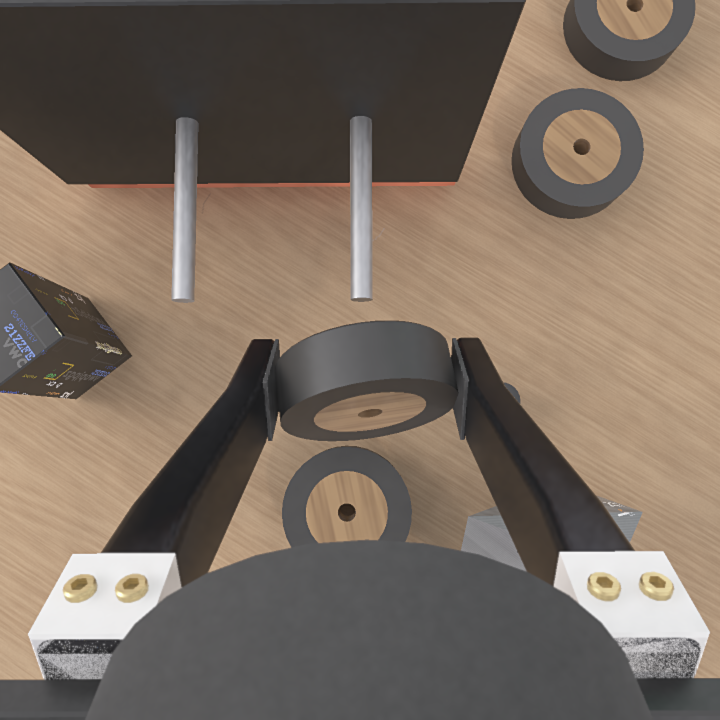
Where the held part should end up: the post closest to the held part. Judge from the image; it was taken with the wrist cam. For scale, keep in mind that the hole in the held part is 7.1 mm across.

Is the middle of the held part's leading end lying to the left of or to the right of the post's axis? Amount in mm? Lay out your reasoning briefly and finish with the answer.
Leading end at (361, 359), post at (361, 299)
Gap along the axis ≈ 18.8 mm
Pushed straight on, it lands at (361, 296)
Its miss has a component of 0.2 px left
Scale that way ≈ 3.35 px/mm
Offset = 0.2 / 3.35 = 0.1 mm
Answer: 0.1 mm left
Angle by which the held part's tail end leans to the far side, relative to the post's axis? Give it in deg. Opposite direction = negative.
-17
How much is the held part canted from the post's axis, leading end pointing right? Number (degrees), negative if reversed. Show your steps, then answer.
Leading end at (361, 359)
10 mm back along its center line: (366, 391)
If it were straight, that would be at (361, 393)
The difference has a component of 5.0 px right
At about 3.48 px/mm, that's 5.0 / 3.48 = 1.4 mm
Its tail end leans asin(1.4 / 10) = 8° that way, so its leading end points left
Answer: -8
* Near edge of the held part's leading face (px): (357, 321)
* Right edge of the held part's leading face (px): (446, 347)
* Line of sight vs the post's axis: 79°
